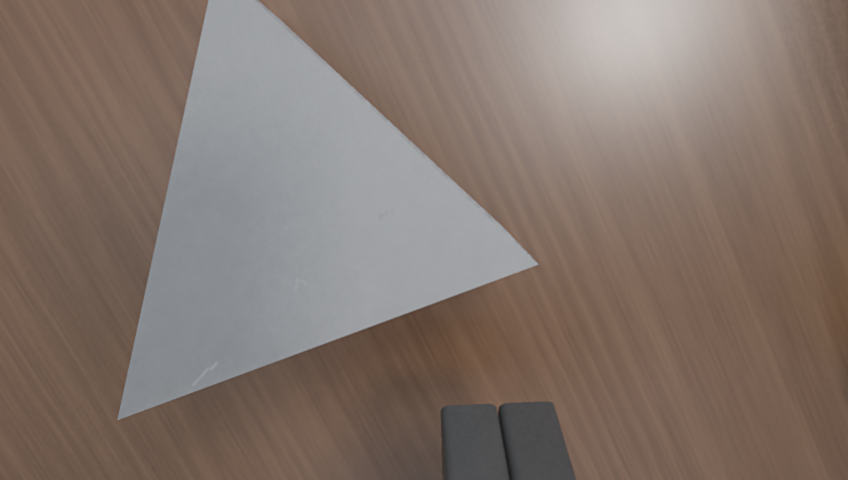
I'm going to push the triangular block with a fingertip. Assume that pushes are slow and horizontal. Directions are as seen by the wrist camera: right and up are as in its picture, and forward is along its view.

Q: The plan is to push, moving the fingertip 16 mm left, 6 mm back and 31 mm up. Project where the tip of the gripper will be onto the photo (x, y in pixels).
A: (391, 247)

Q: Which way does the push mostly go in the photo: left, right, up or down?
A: up

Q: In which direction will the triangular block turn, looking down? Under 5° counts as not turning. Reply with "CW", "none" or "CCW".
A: CCW
